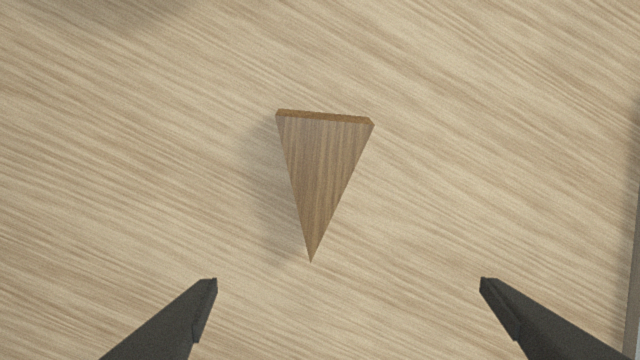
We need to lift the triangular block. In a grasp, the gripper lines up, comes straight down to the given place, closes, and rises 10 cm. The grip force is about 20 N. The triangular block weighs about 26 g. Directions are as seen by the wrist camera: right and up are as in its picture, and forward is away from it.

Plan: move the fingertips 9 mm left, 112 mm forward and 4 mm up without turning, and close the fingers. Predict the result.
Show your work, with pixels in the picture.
Open fingertips: (252, 224) and (383, 224)
Their height above the table: 16 mm
Way in: clear.
The fingers overlap it by 9 mm from their tips.
Width at the pads: 12 mm
Once gripped, the pads press on it about 20° from head-on.
Weight: about 26 g
Center of mass: (319, 164), 31 mm horizontally from the middle of where it's gripped
The pads can hold that.
Answer: It's held firmly, and lifts cleanly.
